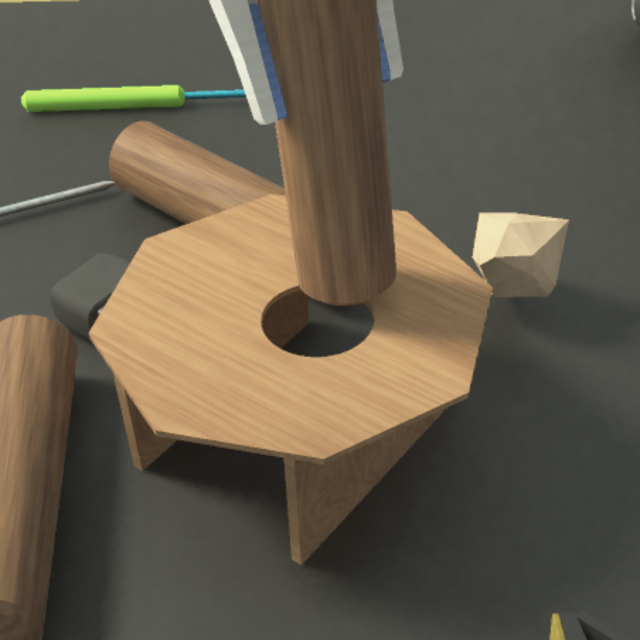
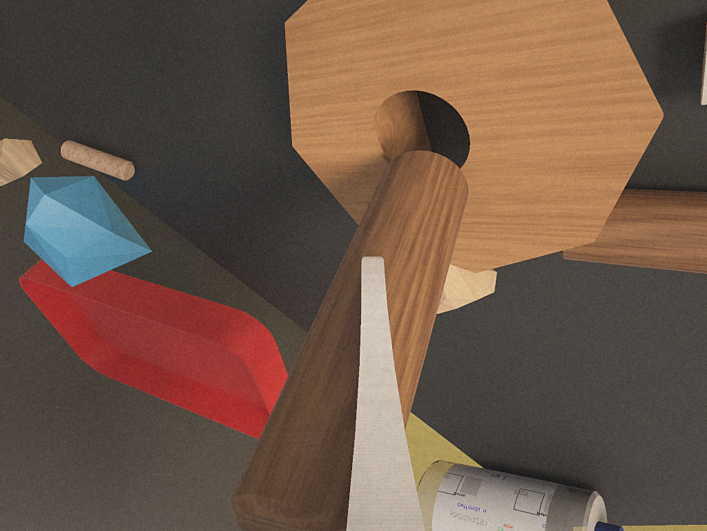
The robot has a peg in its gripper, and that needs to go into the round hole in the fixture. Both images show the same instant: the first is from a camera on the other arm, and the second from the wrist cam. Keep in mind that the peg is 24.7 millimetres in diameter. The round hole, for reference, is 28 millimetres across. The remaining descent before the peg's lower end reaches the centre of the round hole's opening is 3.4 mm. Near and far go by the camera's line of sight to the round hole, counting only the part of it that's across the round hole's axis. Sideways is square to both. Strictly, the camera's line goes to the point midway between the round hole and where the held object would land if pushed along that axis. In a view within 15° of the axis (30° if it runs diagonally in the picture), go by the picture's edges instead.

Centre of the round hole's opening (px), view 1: [317, 318]
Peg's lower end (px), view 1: [348, 281]
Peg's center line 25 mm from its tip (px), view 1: [338, 192]
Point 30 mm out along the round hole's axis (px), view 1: [313, 217]
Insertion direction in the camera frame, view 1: [0.02, 0.68, 0.73]
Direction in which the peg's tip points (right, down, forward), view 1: [0.10, 0.74, 0.66]
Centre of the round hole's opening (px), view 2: [419, 138]
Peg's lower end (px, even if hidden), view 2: [425, 184]
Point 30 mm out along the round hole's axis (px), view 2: [377, 204]
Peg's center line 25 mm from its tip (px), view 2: [404, 242]
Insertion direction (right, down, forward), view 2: [0.42, -0.67, 0.61]
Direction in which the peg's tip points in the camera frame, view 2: [0.31, -0.69, 0.65]
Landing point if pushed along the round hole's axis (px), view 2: [429, 177]
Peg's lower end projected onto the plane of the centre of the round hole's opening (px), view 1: [348, 292]
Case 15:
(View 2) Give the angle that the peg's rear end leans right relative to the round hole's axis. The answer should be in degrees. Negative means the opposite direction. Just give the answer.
6
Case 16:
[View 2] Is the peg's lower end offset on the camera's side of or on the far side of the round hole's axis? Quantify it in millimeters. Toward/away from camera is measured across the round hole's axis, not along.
9.7 mm to the far side
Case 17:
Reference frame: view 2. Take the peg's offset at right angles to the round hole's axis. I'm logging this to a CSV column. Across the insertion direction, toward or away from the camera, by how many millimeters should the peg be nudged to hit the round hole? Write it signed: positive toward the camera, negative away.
9.7
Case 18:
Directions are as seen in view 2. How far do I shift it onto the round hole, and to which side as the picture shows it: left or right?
8.0 mm to the left
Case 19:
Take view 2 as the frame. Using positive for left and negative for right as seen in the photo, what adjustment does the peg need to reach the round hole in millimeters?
+8.0 mm
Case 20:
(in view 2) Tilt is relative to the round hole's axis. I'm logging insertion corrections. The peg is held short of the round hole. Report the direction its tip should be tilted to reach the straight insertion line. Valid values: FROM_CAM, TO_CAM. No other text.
TO_CAM
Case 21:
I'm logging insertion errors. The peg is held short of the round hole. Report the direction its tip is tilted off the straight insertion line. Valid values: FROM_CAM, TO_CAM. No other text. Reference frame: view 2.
FROM_CAM
